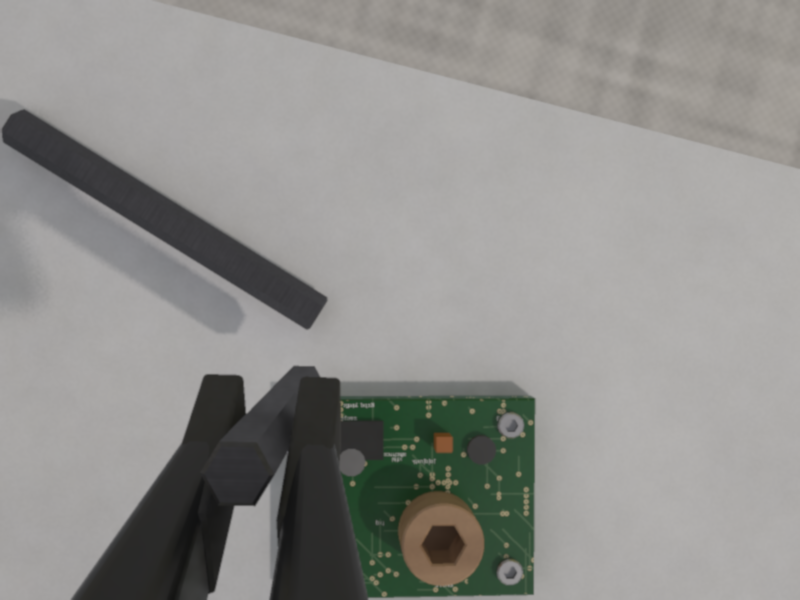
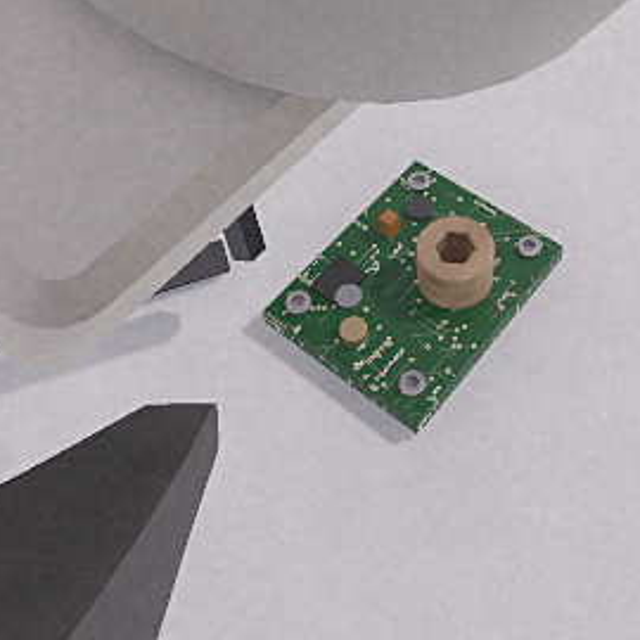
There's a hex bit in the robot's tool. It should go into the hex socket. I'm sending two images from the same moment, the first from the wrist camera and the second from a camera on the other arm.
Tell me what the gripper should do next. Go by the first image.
Tilt the hex bit's rear end 3° right, pivoting on its tip. Move the hex bit 27 mm right and 33 mm down in the image. Then slide it straight in.
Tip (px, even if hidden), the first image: [303, 383]
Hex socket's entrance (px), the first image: [443, 545]
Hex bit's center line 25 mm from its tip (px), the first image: [288, 404]
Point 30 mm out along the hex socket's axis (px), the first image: [464, 598]
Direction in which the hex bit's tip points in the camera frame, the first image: [-0.01, -0.04, 1.00]
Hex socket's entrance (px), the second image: [454, 246]
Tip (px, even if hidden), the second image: [247, 247]
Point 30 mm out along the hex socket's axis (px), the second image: [452, 152]
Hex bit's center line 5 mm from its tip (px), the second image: [243, 234]
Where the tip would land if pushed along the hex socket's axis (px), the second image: [250, 257]
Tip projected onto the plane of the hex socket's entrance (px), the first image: [304, 382]
